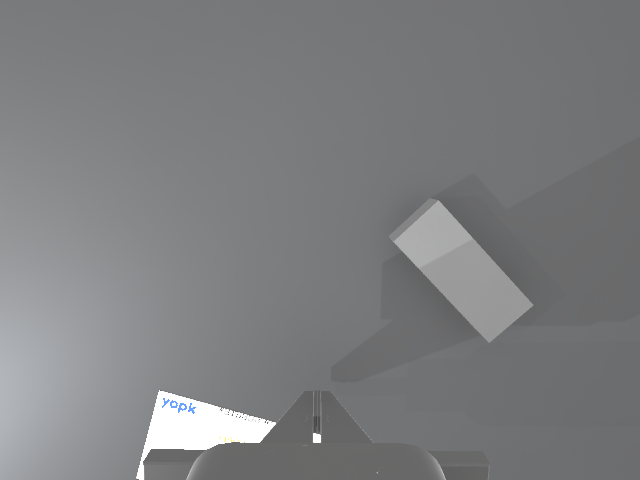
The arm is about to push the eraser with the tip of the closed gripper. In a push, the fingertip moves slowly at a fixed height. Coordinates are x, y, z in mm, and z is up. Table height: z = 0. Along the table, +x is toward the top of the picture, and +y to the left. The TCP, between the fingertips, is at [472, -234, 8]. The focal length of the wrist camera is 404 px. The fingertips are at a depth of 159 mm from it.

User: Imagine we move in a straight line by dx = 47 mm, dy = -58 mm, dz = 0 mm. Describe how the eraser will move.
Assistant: It slides, and turns counterclockwise by about 30° (seen from above).

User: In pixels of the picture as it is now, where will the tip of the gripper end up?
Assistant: [471, 281]

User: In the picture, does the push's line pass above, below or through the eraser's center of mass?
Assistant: Below it
